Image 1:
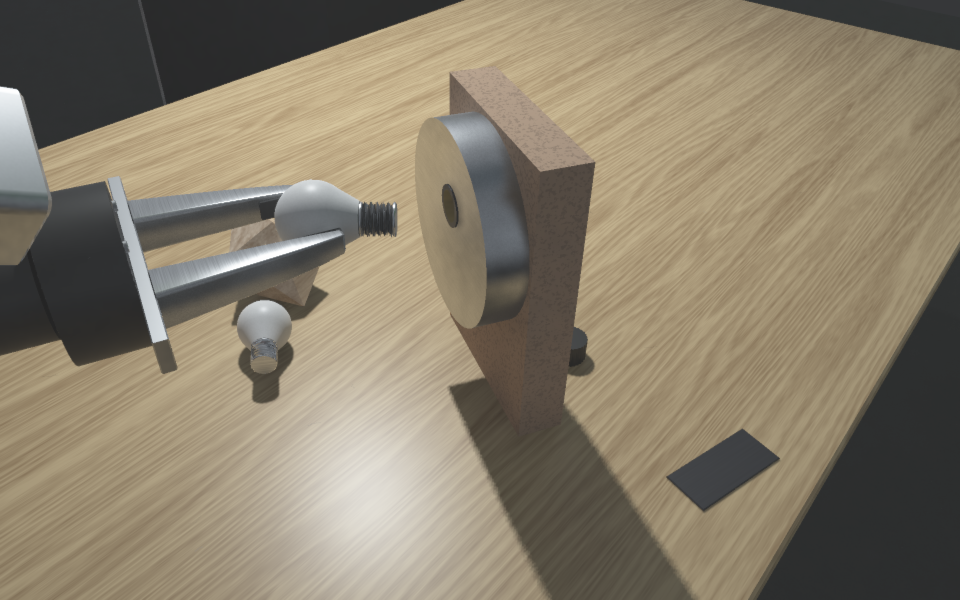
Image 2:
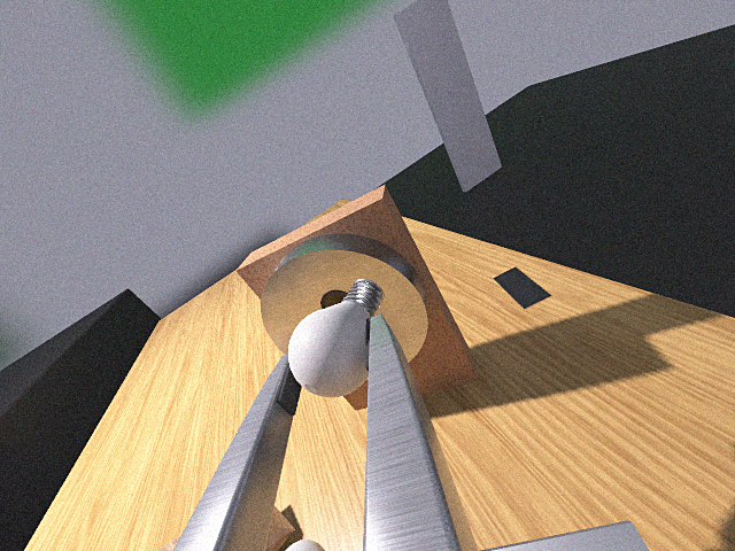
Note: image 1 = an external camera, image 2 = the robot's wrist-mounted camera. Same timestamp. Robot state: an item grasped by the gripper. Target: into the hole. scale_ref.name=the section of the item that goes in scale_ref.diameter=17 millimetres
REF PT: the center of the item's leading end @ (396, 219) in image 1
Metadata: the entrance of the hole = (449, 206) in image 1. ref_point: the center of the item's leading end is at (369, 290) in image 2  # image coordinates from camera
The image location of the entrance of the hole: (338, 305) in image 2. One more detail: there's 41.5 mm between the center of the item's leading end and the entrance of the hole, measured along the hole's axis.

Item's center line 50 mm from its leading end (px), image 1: (288, 218)
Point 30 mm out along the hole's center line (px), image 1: (396, 215)
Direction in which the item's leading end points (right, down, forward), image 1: [1.00, 0.01, 0.03]
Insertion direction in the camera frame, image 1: [0.93, -0.21, 0.30]
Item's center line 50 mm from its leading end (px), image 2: (318, 374)
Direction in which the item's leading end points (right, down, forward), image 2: [0.40, -0.63, 0.67]
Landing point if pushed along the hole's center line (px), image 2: (375, 251)
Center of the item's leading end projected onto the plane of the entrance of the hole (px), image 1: (478, 204)

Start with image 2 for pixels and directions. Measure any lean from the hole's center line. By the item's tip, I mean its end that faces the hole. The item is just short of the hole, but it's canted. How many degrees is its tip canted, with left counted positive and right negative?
-15.1°

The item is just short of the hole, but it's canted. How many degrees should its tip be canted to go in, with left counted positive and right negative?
+15.1°

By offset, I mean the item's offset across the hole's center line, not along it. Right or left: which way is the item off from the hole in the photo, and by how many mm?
Right, 15.4 mm

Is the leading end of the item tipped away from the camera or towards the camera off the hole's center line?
Towards

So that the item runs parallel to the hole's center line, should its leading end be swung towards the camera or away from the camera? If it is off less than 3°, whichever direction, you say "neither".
Away

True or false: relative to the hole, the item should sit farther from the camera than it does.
True

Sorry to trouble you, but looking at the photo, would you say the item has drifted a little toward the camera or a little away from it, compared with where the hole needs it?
toward
